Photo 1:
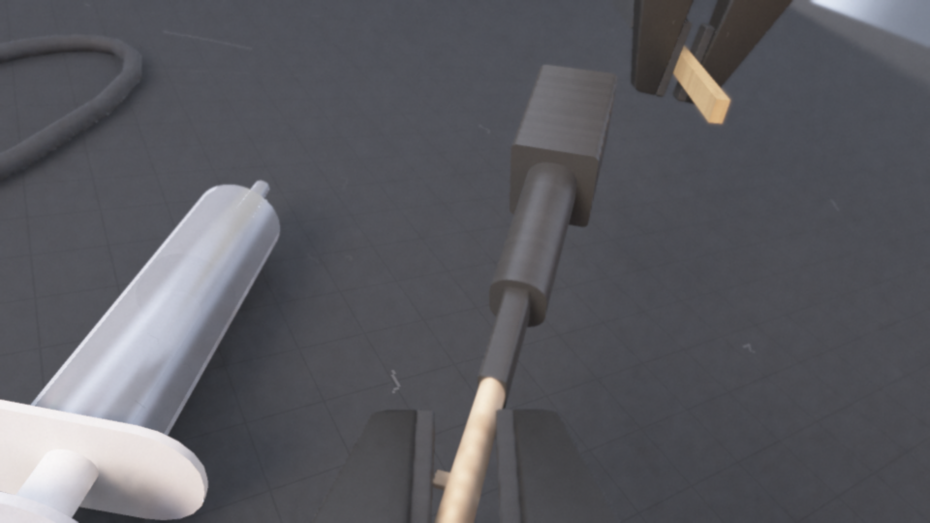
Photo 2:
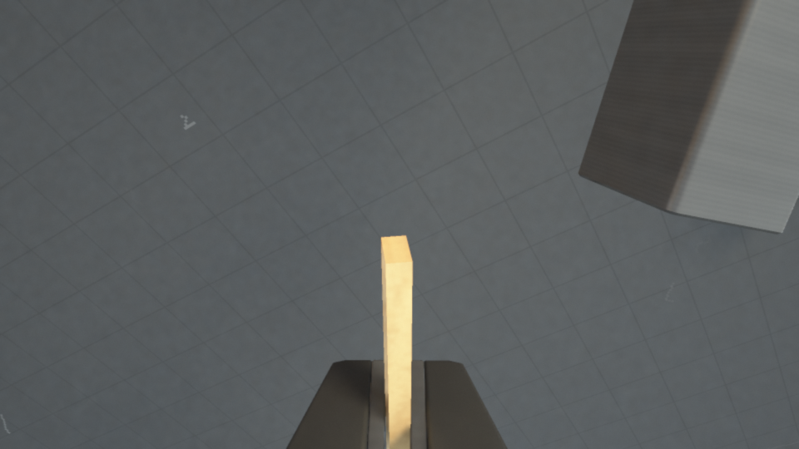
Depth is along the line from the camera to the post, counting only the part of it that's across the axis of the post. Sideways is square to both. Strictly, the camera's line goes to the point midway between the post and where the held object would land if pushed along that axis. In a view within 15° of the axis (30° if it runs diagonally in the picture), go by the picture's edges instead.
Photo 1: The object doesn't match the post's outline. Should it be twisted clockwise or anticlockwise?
clockwise
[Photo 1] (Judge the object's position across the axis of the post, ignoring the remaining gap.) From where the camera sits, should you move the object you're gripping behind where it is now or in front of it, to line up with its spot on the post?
Behind
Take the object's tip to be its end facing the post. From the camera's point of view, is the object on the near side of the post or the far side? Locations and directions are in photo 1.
The near side.
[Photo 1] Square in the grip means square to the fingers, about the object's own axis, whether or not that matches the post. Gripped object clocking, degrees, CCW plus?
+2°
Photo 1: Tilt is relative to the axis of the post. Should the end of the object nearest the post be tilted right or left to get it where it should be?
left
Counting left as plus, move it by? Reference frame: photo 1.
-23.5 mm
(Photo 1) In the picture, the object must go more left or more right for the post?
More right
